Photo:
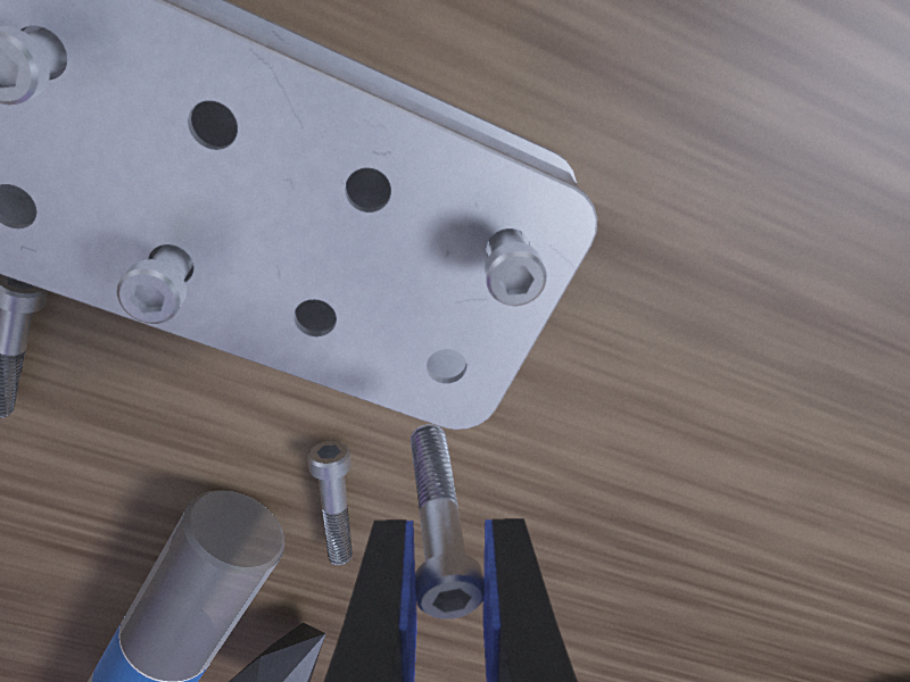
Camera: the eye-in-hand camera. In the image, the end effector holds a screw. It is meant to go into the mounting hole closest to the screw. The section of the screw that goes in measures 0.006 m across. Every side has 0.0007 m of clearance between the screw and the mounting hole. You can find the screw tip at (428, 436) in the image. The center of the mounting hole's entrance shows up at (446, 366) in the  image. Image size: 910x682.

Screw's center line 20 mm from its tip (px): (441, 531)
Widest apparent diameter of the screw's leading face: 35 px
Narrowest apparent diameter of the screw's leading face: 25 px
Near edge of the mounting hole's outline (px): (446, 349)
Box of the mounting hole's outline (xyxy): [426, 349, 466, 383]
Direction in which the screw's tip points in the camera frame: [-0.13, -0.58, 0.80]
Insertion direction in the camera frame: [-0.04, -0.49, 0.87]
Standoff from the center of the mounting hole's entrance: 15 mm
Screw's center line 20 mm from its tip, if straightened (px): (429, 521)
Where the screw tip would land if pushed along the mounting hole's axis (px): (427, 387)

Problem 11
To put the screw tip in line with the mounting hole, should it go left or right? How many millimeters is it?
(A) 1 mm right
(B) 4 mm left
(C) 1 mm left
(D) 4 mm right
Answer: D

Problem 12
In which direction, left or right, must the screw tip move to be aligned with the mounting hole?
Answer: Right

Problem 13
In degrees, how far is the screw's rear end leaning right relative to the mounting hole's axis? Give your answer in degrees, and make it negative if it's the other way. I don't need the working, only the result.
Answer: 5

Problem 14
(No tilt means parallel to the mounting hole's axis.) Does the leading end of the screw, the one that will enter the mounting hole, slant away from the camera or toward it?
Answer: toward

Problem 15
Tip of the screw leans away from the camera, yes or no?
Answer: No

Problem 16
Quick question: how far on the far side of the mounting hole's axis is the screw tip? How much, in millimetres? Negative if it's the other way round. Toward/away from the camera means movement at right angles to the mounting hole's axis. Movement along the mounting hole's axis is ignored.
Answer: 4

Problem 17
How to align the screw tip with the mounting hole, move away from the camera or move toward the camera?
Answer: Toward
